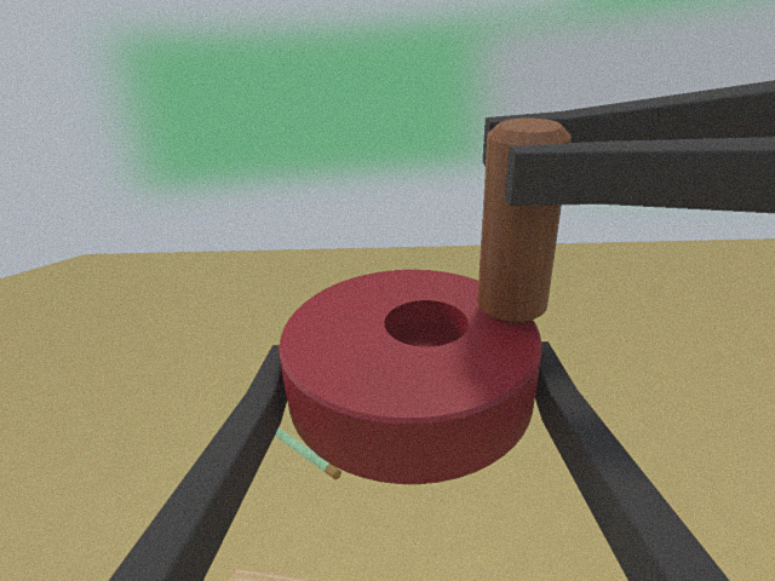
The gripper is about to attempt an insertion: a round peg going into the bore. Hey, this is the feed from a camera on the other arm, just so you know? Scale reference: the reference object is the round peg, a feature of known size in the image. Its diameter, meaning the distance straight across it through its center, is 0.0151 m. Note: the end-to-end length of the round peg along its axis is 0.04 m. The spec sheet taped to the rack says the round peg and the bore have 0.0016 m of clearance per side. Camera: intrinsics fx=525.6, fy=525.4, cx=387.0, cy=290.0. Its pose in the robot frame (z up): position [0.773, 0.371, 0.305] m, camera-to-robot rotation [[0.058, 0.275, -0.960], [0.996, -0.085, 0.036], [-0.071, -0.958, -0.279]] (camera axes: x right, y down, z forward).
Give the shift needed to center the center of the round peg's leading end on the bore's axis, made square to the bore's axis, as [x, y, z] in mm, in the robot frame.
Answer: [1.6, -19.3, 0.0]
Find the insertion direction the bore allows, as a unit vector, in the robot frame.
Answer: [-0.24, -0.02, -0.97]
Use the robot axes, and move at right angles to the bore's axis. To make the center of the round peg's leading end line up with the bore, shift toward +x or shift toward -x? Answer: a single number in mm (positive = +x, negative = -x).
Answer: 1.6
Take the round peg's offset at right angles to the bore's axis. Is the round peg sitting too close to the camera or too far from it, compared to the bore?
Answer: Too far
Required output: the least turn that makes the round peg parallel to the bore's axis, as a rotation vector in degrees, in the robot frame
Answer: [0, 0, 0]
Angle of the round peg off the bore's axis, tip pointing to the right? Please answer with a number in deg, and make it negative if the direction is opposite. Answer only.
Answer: 0
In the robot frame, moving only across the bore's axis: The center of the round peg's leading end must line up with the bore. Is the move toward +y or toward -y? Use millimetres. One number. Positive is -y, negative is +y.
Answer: 19.3
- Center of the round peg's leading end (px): (511, 309)
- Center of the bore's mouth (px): (425, 322)
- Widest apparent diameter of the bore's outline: 84 px
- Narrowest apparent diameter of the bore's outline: 46 px
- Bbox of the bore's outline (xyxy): [384, 300, 468, 346]
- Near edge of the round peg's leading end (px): (512, 323)
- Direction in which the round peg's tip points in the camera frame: [0.04, 0.86, 0.50]
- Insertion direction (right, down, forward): [0.04, 0.86, 0.50]
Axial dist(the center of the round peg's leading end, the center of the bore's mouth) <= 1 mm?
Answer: Yes
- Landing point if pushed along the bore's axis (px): (511, 312)
